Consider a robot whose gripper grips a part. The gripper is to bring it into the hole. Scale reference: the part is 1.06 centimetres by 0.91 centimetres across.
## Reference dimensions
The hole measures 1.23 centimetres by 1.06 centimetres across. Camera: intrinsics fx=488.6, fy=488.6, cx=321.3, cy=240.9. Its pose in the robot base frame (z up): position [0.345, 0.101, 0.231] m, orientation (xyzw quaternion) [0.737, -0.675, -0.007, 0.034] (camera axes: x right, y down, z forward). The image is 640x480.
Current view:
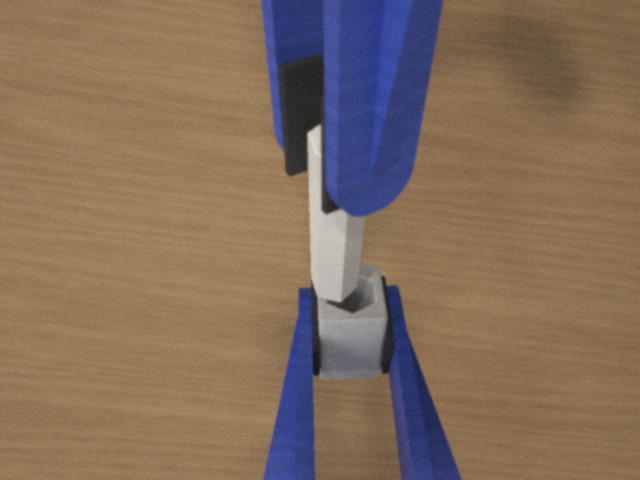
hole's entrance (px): (350, 291)
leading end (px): (333, 283)
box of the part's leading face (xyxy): [312, 265, 355, 302]
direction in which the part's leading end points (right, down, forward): [0.00, 0.59, 0.81]
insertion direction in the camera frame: [0.00, 0.73, 0.68]
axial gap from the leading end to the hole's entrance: 2.6 mm
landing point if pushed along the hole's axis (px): (333, 290)
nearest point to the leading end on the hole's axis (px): (351, 283)
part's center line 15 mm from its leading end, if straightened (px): (334, 234)
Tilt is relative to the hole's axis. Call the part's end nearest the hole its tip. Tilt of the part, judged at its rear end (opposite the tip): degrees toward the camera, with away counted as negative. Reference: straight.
11°
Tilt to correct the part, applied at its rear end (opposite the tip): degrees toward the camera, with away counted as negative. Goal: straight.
-11°
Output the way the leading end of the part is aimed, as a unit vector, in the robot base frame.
[-0.63, -0.08, -0.77]
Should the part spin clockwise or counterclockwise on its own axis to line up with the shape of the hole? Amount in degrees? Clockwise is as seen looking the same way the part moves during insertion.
14° clockwise
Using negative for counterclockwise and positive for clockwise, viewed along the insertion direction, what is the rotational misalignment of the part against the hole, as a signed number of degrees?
-14°
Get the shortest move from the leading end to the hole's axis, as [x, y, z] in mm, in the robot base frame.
[0.3, -3.9, 0.2]
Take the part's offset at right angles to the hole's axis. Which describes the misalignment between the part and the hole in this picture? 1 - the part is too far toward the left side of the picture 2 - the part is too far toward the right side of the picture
1
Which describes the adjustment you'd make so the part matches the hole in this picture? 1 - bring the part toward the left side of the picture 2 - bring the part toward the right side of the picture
2
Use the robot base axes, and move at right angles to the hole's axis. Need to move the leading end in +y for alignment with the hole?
no
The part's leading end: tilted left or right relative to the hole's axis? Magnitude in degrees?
1° left
